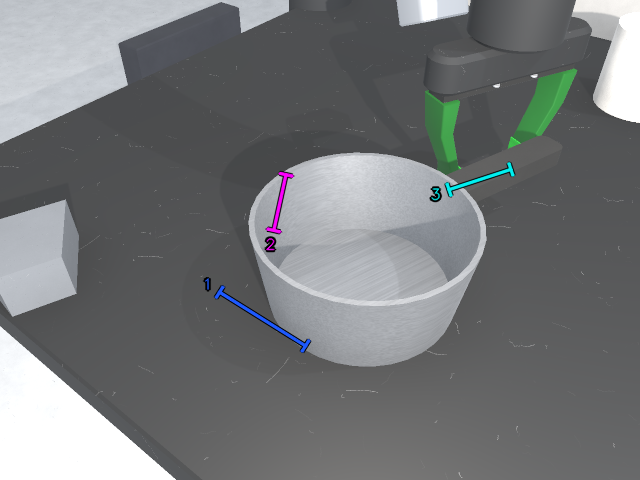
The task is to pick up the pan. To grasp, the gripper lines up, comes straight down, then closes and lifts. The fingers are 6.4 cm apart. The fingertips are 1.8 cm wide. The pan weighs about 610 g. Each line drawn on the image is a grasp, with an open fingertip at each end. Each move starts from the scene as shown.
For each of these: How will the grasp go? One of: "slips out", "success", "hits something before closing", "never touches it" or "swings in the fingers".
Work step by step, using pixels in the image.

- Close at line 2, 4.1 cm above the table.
Open fingertips: (273, 230) and (286, 174)
Way in: a finger hits the pan at (260, 202).
Answer: hits something before closing

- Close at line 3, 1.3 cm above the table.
Open fingertips: (448, 189) and (510, 169)
Way in: clear.
Between the pads: nothing. They close 1.5 cm to the side of it.
Answer: never touches it
